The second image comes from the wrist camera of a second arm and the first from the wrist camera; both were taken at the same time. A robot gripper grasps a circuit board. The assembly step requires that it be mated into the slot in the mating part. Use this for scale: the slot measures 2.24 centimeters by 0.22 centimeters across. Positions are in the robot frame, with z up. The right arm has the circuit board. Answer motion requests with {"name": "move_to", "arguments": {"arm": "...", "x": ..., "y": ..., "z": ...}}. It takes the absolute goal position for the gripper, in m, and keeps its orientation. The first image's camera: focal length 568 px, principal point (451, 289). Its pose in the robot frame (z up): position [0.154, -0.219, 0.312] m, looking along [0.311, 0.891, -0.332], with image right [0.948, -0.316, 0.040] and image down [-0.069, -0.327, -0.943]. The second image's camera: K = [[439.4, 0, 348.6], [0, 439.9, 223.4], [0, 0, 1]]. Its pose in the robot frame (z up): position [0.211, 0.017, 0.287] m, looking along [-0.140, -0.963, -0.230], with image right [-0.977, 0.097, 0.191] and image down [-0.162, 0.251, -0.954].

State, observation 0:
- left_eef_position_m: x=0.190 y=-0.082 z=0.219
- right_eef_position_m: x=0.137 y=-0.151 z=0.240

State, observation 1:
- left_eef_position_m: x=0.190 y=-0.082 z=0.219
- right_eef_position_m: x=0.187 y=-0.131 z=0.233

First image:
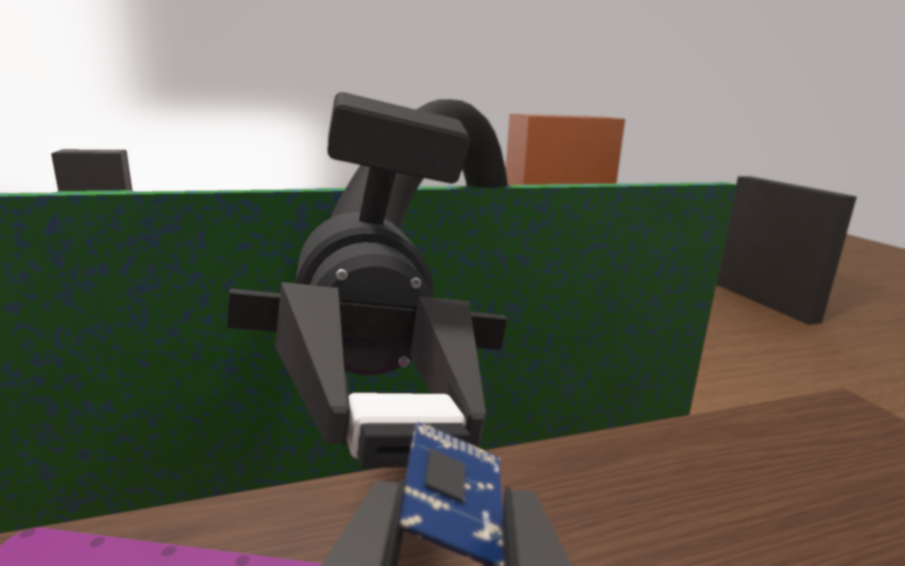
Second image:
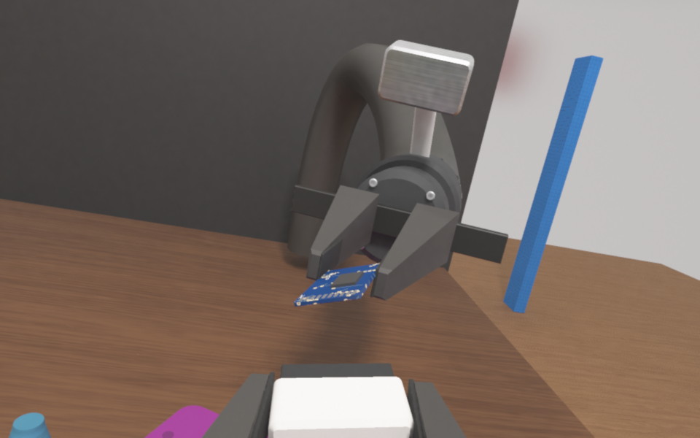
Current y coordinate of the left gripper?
-0.082

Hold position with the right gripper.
{"name": "move_to", "arguments": {"arm": "right", "x": 0.187, "y": -0.131, "z": 0.233}}
